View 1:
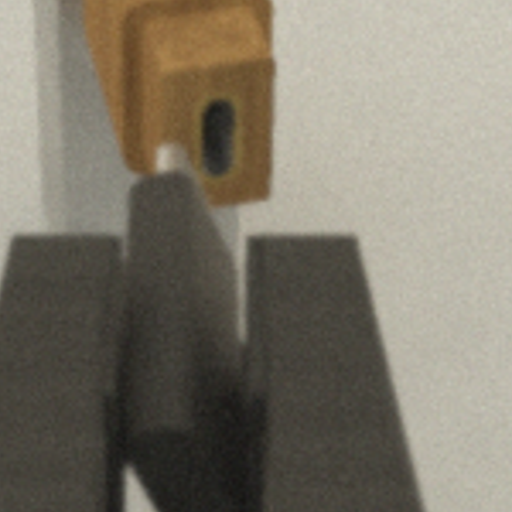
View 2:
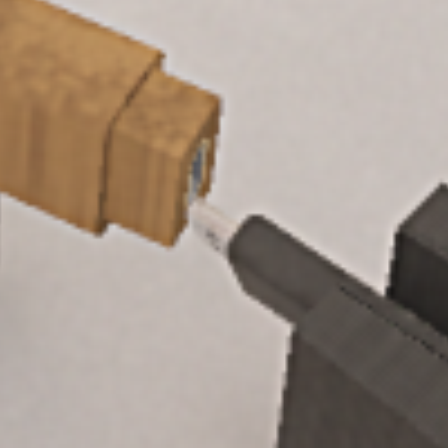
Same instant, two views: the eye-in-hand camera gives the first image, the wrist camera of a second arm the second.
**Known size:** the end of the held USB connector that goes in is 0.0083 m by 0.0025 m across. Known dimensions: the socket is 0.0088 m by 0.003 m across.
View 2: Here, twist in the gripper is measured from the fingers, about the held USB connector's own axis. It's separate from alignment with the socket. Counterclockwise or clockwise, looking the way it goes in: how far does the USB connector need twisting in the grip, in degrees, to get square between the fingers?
clockwise, 22 degrees

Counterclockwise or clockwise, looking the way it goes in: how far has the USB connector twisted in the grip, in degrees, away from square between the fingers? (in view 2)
counterclockwise, 22 degrees

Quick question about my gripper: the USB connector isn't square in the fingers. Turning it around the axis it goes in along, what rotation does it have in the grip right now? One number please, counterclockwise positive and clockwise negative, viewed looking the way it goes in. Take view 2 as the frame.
22°

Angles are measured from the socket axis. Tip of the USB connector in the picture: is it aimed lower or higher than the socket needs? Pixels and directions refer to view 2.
higher

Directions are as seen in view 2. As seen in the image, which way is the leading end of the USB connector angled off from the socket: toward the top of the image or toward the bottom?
top

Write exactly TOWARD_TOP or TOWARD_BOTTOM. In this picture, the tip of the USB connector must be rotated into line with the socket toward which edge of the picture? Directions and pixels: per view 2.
TOWARD_BOTTOM

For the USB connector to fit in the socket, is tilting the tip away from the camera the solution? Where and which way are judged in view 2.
No

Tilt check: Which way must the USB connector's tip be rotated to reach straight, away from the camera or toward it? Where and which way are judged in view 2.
The tip must be rotated 9° toward the camera.

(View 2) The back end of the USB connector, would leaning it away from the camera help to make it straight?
Yes

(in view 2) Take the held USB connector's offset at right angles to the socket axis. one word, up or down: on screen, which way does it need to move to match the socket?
up

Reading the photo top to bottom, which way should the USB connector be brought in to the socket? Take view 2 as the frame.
Toward the top

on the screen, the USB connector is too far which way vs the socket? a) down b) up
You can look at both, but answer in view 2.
a

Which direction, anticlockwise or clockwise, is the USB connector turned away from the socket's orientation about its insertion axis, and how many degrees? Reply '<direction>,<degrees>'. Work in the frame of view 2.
anticlockwise,22

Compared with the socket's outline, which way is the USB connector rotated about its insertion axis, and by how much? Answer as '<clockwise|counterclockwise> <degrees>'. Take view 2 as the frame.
counterclockwise 22
